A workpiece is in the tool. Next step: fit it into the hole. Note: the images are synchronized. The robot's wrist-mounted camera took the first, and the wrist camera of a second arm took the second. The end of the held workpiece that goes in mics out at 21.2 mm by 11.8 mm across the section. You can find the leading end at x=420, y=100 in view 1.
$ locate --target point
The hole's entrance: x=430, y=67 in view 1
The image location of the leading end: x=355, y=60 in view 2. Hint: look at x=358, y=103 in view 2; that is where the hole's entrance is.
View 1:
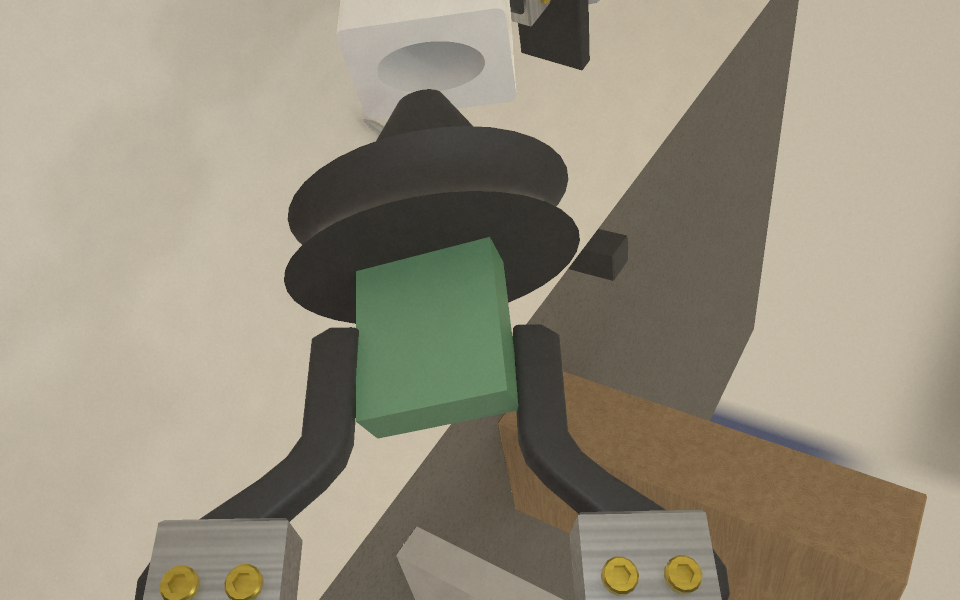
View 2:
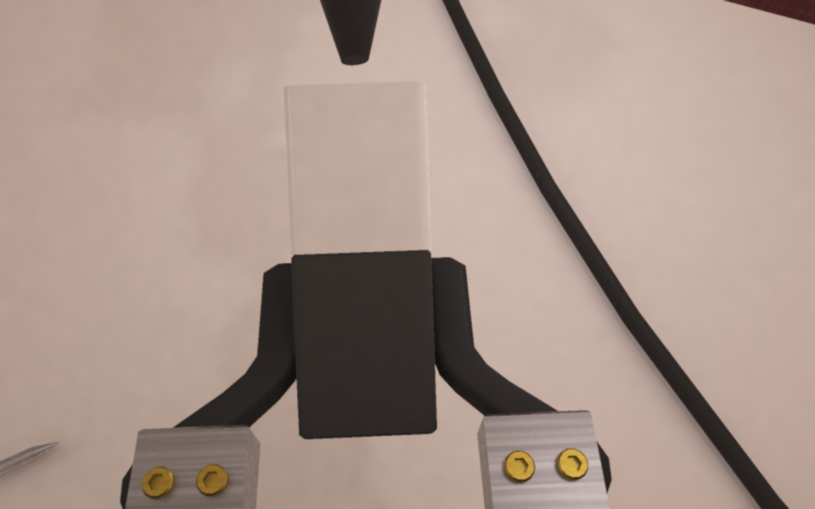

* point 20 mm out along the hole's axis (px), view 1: x=429, y=141
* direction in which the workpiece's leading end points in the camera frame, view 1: [-0.08, -0.85, 0.51]
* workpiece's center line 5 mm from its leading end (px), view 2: x=353, y=32
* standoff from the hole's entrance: 8.4 mm
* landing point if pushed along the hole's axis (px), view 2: x=356, y=106
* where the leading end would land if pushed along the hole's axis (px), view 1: x=420, y=70
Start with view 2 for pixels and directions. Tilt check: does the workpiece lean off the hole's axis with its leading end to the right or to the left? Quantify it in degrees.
1° right
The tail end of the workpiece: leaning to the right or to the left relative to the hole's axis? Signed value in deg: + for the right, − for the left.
-1
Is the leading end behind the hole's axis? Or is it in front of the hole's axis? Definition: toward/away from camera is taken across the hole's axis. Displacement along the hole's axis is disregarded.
behind
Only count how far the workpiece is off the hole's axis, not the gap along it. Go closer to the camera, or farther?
Closer.
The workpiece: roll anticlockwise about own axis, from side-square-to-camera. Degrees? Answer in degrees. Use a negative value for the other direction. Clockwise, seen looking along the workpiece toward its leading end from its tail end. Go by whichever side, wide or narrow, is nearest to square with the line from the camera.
7
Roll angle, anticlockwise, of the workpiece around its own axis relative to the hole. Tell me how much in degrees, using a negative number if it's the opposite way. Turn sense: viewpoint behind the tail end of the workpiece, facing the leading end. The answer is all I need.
9
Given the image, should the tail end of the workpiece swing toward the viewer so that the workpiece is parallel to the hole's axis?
no
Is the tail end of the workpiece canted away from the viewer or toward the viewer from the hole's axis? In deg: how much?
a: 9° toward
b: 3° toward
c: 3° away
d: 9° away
b
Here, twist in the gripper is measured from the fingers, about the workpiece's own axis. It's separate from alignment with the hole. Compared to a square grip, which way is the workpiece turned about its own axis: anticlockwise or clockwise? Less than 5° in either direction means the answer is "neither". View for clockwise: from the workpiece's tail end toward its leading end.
anticlockwise
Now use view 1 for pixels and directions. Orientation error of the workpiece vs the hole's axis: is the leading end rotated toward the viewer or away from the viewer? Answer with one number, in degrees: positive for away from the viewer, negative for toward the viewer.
0
